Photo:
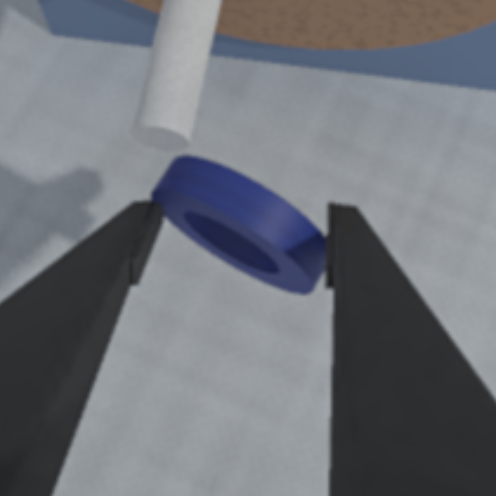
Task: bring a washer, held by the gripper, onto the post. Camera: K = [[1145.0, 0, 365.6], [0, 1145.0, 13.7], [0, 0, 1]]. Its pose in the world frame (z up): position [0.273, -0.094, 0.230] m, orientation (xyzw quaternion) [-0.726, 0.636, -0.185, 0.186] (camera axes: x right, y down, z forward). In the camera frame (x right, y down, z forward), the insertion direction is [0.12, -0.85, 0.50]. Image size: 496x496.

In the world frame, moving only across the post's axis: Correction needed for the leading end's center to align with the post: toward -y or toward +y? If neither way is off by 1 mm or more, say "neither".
+y

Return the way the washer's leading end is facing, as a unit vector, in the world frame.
[0.93, -0.36, 0.03]

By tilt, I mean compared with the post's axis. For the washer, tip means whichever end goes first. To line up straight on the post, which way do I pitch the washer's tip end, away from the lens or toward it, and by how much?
Away from the lens, 5.5°

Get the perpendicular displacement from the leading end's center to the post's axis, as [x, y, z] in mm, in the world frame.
[0.0, 15.5, 1.7]

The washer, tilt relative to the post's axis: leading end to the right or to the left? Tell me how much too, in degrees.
20.5° right

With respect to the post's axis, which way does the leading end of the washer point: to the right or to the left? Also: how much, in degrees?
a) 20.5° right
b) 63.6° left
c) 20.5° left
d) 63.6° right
a

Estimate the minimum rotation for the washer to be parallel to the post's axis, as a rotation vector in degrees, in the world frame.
[0, 2, 21]
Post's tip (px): [160, 138]
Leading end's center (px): [252, 208]
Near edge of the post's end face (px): [161, 127]
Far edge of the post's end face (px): [158, 149]
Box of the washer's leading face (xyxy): [173, 153, 333, 259]
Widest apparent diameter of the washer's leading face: 186 px
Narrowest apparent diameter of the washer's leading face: 47 px
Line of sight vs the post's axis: 67.6°
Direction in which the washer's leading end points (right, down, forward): [0.47, -0.77, 0.43]
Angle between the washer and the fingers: 55.2°
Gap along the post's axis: 8.4 mm
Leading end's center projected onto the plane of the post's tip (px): [262, 156]
